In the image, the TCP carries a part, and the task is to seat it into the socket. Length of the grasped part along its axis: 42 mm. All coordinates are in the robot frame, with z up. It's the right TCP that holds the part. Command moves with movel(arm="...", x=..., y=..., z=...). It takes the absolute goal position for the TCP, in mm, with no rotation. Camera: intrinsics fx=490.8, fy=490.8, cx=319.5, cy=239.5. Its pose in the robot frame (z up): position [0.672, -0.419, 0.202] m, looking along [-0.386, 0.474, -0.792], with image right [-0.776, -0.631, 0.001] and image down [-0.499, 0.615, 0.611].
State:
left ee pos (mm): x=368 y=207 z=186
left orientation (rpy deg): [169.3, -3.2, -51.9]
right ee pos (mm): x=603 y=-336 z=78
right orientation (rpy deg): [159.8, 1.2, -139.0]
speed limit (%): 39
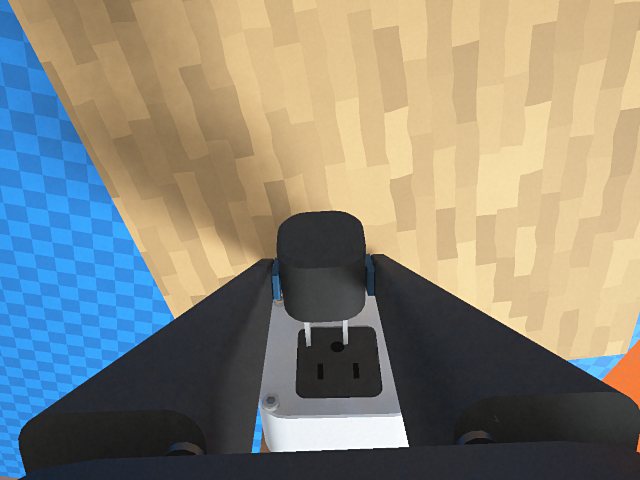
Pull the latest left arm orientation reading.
[169.3, -3.2, -51.9]
